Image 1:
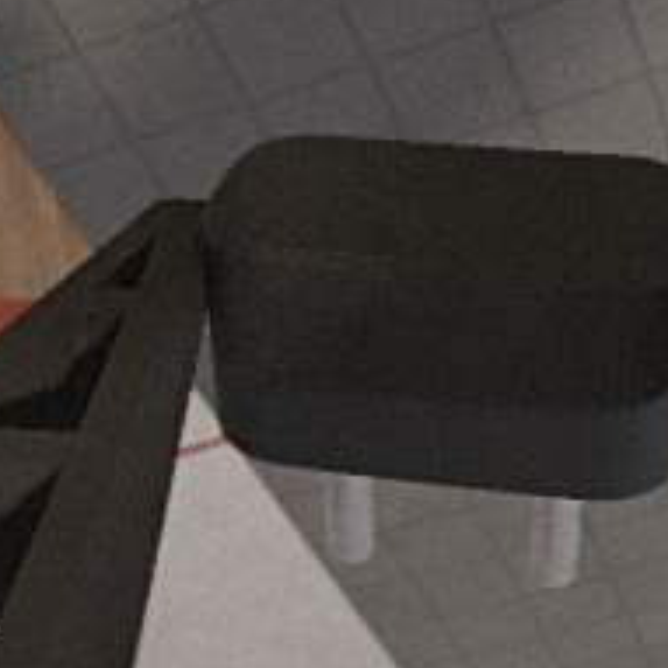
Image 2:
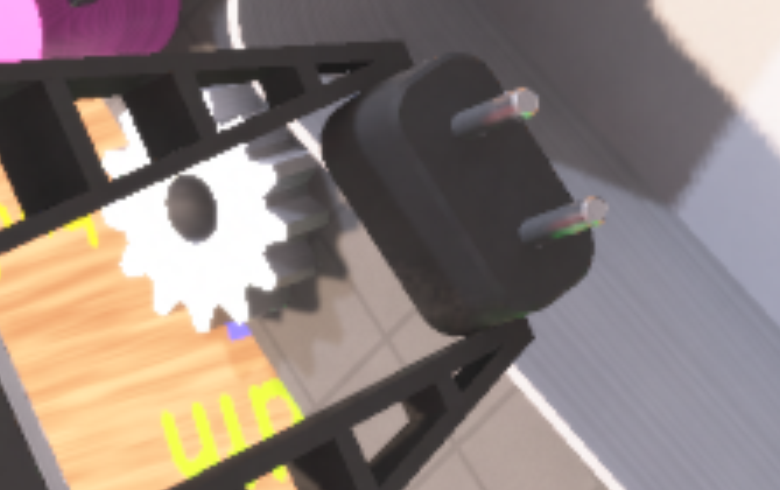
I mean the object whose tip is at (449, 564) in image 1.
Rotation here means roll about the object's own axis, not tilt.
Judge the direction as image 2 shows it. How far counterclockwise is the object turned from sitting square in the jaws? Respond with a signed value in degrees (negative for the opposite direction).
9.6
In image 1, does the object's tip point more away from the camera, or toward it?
away
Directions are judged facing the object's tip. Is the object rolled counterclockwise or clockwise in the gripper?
counterclockwise
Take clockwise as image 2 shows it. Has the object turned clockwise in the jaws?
no
